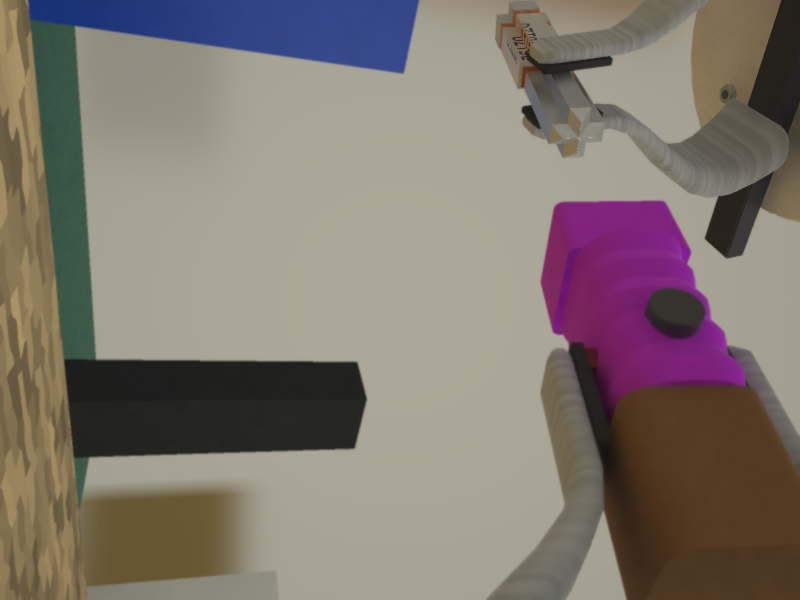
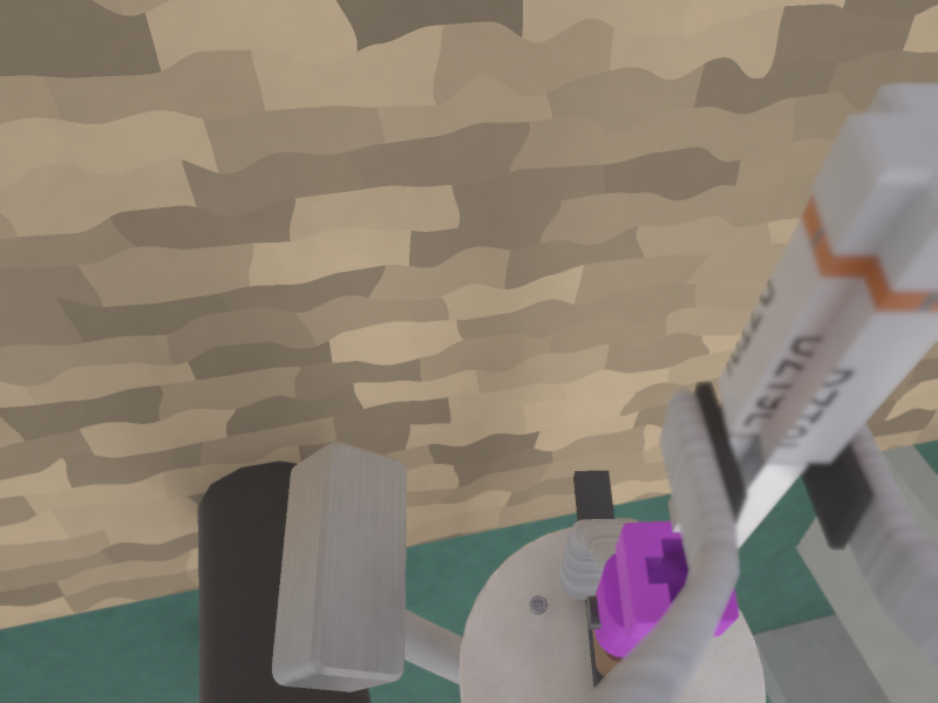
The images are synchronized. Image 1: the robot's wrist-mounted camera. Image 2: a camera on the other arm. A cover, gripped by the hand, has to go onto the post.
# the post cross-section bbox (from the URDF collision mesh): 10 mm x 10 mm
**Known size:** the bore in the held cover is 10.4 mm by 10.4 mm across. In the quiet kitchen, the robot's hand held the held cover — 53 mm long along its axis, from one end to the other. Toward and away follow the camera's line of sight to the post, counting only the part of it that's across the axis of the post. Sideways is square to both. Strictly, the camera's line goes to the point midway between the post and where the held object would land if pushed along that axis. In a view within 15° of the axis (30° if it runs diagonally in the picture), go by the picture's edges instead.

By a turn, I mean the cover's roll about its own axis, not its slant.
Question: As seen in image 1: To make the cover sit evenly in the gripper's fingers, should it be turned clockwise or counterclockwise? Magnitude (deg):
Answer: 0°

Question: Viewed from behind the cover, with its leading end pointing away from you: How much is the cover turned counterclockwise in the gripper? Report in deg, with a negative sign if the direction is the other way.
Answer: 0
